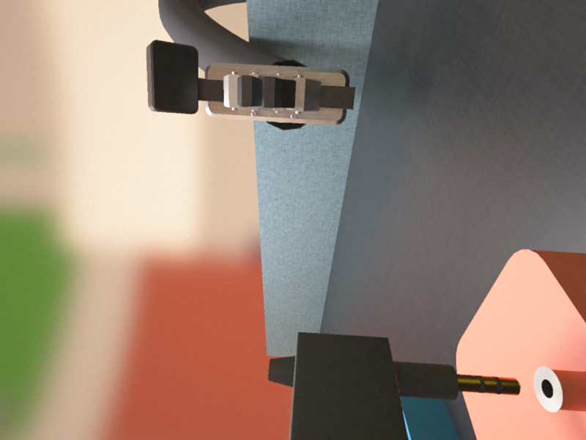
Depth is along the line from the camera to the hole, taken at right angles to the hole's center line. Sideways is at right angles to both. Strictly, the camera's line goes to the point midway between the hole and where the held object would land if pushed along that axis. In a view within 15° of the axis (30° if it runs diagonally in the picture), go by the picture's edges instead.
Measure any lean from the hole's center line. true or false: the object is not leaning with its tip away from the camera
true

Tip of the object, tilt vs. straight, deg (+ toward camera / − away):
2°
